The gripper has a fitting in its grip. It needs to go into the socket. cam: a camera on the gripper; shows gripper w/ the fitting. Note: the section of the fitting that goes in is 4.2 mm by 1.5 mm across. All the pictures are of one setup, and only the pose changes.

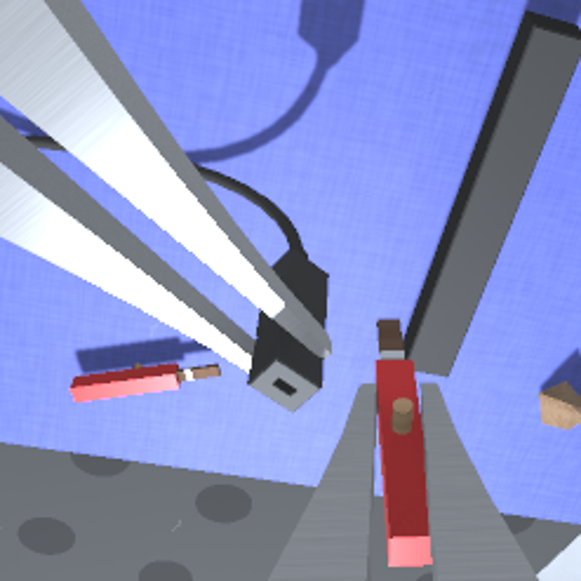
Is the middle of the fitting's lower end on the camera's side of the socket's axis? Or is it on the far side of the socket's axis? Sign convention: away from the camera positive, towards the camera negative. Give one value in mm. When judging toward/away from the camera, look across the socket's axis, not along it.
-25.5
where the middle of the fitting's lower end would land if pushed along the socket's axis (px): x=386, y=289
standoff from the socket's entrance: 10.2 mm

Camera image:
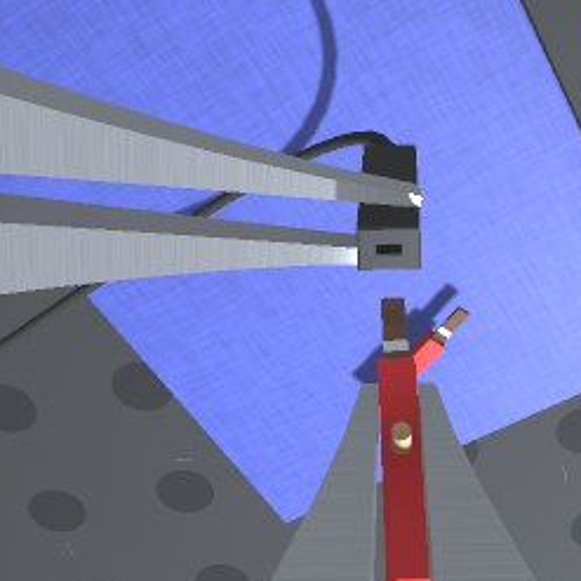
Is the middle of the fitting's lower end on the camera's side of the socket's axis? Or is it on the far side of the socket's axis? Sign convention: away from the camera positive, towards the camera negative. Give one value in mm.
2.3
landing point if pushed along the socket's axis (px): x=392, y=259
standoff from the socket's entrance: 14.1 mm

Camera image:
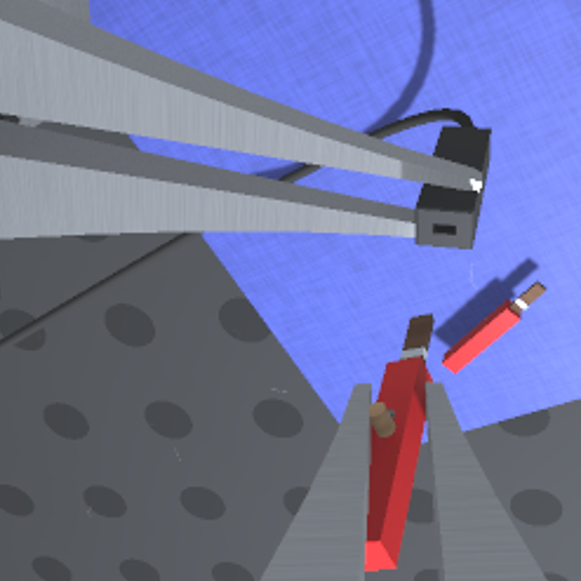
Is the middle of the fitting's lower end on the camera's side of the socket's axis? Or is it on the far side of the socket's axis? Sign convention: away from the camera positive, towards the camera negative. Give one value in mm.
2.5
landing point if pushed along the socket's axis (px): x=443, y=239
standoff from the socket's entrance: 27.1 mm

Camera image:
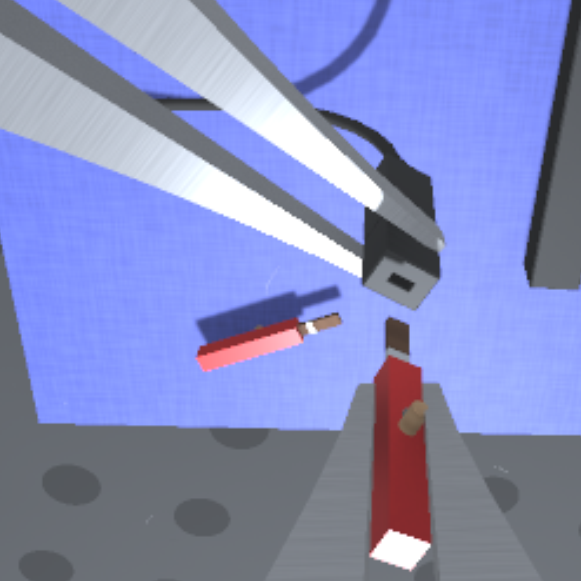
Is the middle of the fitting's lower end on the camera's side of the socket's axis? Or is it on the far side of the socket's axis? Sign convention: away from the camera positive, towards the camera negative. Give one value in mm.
3.1
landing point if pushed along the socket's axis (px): x=396, y=295
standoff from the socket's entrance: 8.4 mm

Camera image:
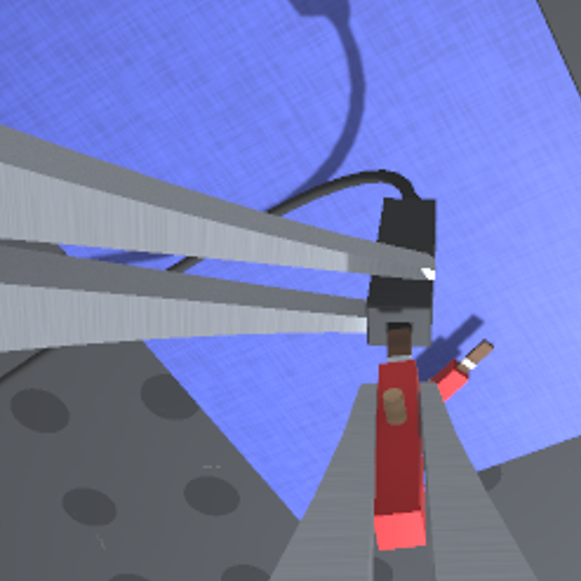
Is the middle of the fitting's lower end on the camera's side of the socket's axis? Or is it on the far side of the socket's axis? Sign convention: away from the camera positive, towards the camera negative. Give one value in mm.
-1.5
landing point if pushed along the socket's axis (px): x=400, y=321
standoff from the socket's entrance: 3.2 mm

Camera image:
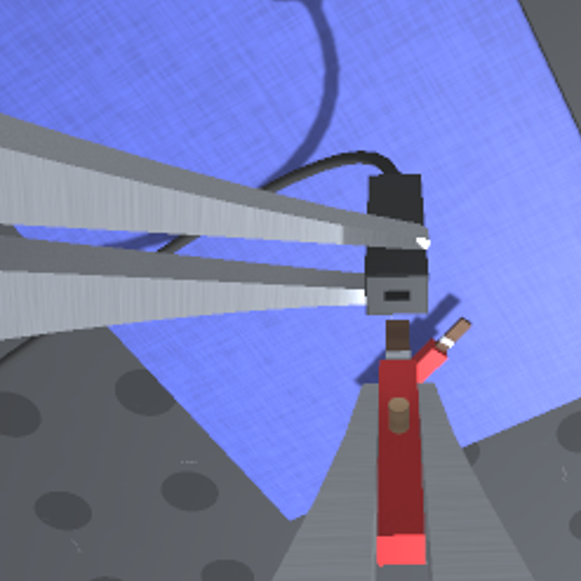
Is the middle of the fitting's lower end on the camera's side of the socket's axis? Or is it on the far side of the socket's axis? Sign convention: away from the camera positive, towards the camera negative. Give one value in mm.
0.0
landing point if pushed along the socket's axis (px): x=396, y=295
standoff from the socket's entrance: 8.3 mm
